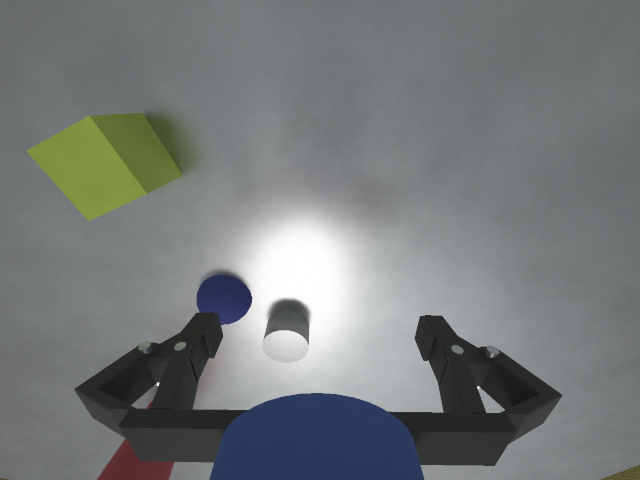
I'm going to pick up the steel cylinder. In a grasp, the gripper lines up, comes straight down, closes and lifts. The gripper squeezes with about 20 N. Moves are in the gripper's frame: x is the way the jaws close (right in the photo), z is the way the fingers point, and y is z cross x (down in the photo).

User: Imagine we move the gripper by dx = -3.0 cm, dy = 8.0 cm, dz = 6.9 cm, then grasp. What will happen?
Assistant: It's held firmly, and lifts cleanly.
